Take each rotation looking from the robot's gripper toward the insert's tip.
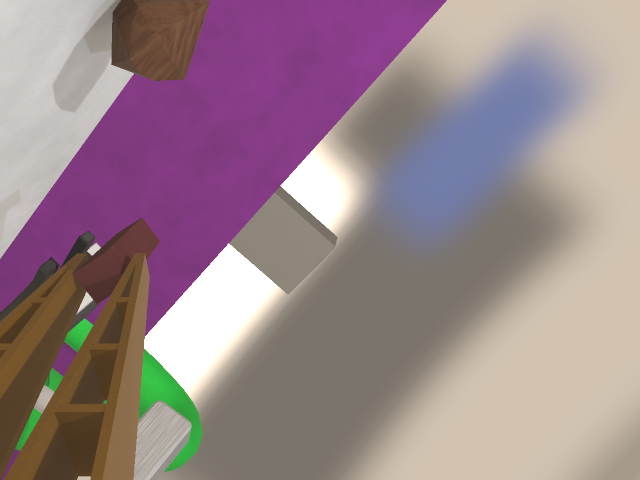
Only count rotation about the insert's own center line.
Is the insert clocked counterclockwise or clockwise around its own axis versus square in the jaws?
Counterclockwise
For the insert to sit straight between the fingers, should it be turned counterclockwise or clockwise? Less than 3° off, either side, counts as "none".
Clockwise
